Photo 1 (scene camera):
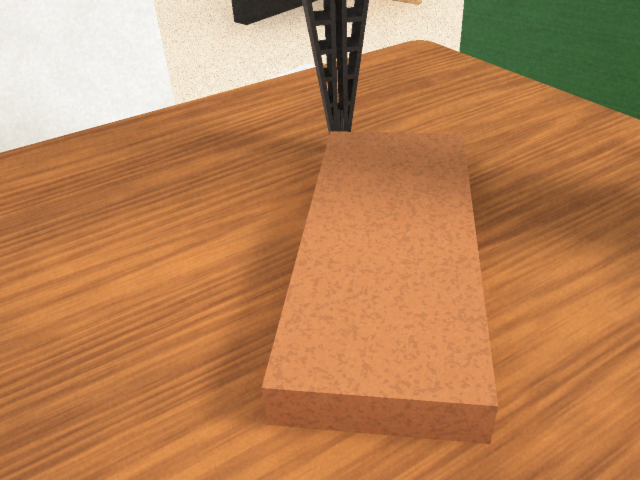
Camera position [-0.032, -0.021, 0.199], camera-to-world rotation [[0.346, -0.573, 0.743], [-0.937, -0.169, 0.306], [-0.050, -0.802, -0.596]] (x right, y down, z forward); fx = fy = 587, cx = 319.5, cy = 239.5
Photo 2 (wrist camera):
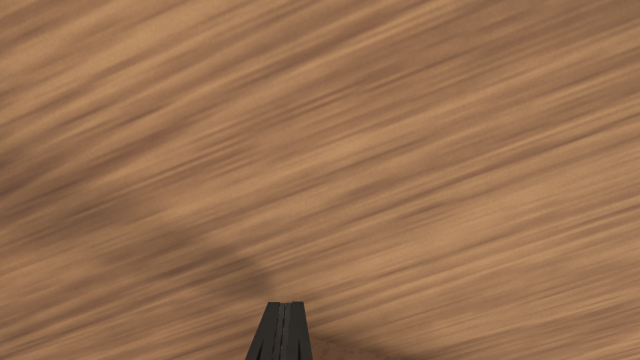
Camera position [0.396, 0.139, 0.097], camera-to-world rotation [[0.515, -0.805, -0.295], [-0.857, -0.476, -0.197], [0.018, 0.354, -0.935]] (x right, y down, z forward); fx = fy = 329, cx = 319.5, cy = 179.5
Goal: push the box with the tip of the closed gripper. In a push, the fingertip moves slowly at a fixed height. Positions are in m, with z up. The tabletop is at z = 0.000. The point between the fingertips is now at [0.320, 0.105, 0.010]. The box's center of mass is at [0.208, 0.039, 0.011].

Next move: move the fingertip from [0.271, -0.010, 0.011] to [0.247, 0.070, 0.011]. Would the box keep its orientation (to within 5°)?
No.
